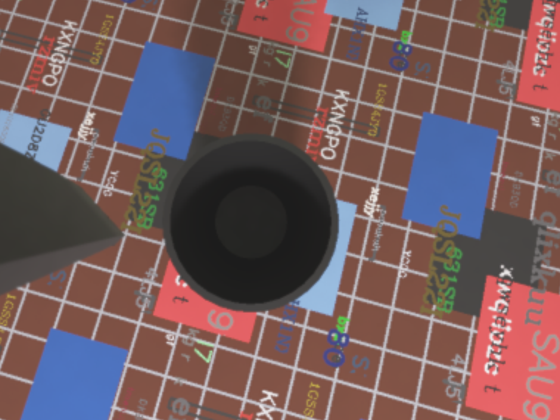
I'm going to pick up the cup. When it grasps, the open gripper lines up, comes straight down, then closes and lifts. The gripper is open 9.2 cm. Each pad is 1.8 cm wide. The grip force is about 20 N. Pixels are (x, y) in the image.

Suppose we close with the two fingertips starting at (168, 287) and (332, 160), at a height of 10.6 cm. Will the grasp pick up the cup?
No.
